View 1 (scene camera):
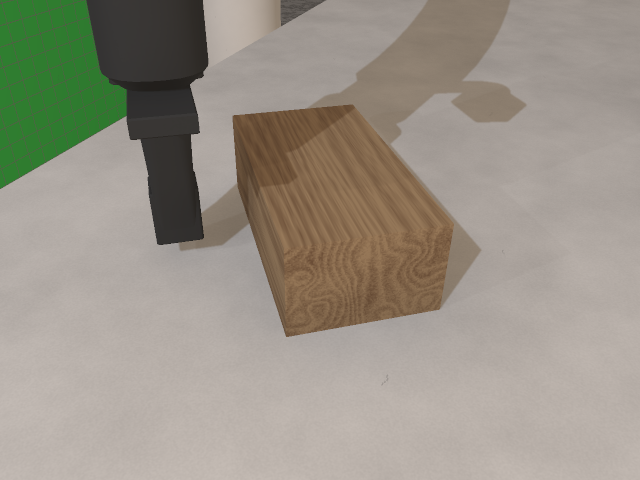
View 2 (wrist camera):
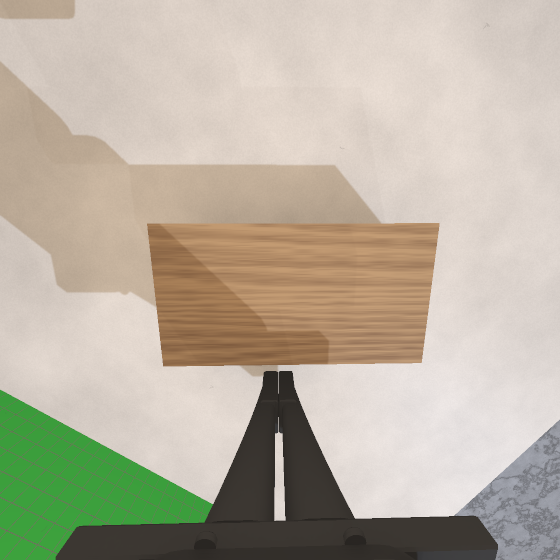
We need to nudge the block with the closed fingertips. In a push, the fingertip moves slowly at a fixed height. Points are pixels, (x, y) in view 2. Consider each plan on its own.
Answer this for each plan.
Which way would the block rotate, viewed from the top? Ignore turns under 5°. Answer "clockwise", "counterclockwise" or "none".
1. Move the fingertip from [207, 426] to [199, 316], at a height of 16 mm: clockwise
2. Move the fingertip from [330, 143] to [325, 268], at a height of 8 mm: clockwise
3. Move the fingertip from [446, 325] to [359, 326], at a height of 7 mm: clockwise
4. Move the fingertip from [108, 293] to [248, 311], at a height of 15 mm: counterclockwise
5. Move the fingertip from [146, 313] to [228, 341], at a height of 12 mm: counterclockwise
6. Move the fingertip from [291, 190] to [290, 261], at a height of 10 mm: none
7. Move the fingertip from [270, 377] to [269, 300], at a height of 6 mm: clockwise
